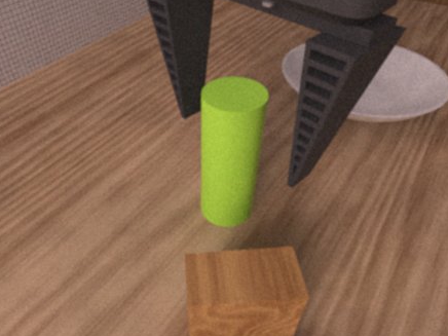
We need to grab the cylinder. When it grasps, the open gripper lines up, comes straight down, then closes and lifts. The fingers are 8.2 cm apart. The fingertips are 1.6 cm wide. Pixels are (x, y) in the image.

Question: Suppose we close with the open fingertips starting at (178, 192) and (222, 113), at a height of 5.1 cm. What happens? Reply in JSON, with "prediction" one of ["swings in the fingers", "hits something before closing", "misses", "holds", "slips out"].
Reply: {"prediction": "holds"}
